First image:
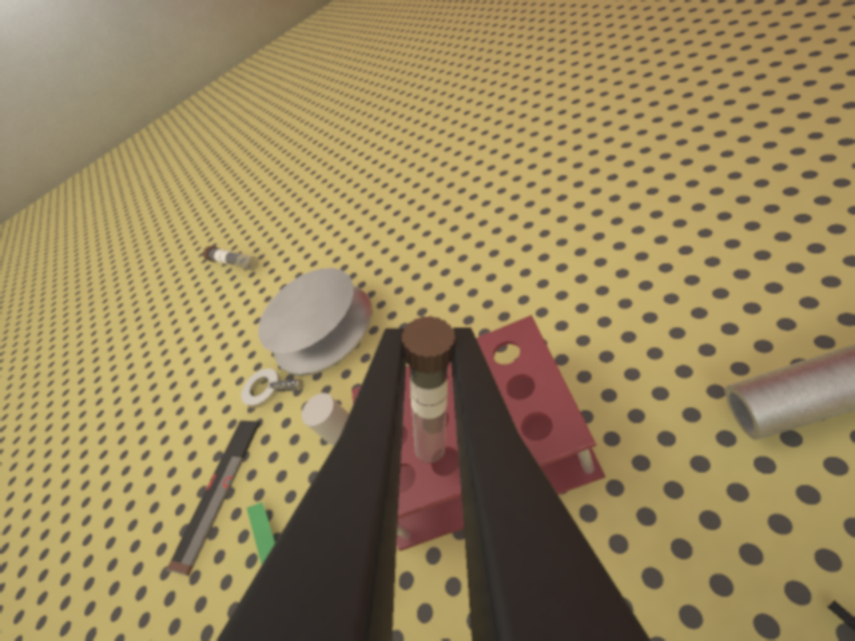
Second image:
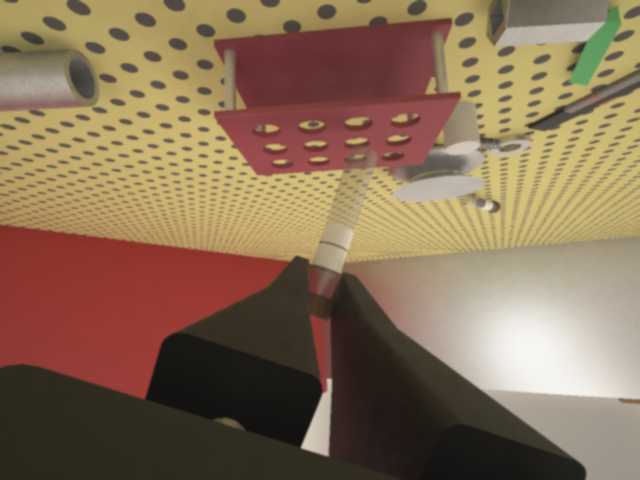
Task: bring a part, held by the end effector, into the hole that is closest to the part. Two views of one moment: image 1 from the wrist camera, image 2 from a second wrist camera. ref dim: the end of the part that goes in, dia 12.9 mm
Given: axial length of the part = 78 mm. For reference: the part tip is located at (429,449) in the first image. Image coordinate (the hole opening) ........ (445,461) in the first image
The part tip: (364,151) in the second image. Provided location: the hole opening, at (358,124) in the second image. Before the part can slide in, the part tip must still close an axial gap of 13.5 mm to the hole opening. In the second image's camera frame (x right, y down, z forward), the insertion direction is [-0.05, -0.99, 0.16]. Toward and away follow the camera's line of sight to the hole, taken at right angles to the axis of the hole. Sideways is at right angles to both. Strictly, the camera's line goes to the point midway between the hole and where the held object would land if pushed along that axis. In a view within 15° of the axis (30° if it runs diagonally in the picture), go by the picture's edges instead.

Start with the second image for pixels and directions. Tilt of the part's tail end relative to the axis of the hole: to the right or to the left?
Left
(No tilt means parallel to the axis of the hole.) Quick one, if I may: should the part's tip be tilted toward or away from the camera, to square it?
Toward
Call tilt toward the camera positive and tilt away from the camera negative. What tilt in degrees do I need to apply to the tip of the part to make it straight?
+6°
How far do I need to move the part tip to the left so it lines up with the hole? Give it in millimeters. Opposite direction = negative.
2.1
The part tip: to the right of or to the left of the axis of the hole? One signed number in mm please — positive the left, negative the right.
-2.1
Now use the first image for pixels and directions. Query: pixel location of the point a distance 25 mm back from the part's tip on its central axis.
(429,420)
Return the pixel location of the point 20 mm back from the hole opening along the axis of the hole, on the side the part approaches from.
(428,441)
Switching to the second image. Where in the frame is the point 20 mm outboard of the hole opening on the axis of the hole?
(360,165)
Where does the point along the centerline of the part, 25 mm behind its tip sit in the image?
(348,201)
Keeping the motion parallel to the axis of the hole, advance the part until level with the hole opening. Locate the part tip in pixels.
(362,124)
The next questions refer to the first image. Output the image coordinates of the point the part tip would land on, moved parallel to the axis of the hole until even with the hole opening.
(440,462)
